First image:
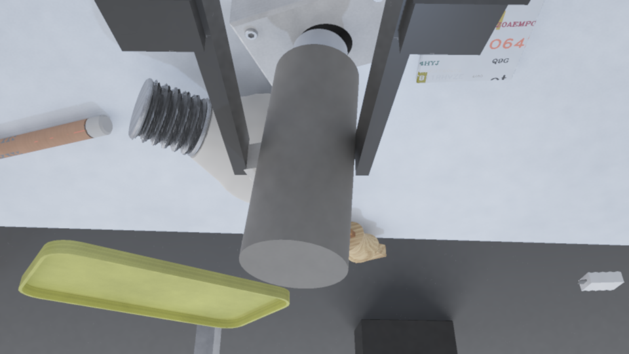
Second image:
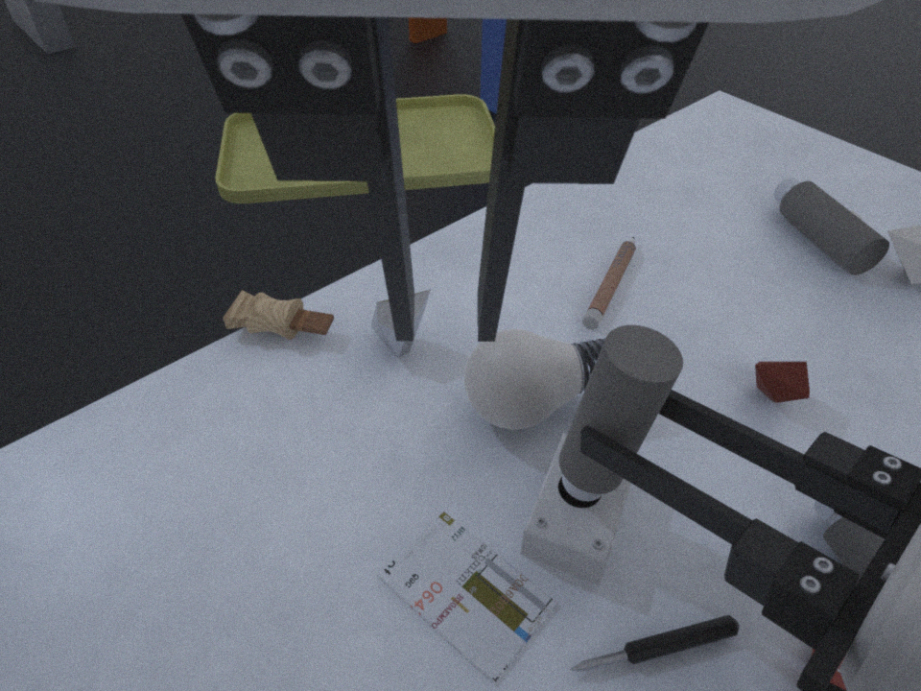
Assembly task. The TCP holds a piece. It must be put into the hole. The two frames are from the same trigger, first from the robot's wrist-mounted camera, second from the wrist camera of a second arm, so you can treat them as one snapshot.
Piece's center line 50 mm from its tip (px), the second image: (617, 409)
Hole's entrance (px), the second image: (579, 488)
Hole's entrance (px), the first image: (325, 44)

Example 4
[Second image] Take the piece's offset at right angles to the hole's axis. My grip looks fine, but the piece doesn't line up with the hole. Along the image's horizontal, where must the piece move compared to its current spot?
To the left of it.

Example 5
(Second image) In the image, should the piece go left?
Yes
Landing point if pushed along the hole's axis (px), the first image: (320, 44)
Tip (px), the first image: (320, 50)
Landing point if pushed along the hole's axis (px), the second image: (582, 486)
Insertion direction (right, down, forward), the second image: [-0.01, 0.70, 0.72]

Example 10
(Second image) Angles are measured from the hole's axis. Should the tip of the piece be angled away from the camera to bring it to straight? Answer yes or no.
yes

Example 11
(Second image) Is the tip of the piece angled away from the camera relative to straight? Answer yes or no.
no

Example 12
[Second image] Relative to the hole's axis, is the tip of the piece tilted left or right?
Left

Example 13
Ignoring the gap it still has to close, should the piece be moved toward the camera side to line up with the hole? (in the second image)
Yes

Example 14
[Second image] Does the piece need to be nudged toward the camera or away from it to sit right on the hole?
Toward it
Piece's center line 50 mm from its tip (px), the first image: (305, 166)
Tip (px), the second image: (582, 483)
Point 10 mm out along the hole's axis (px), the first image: (325, 66)
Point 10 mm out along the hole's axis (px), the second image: (583, 476)
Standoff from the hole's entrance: 2.5 mm
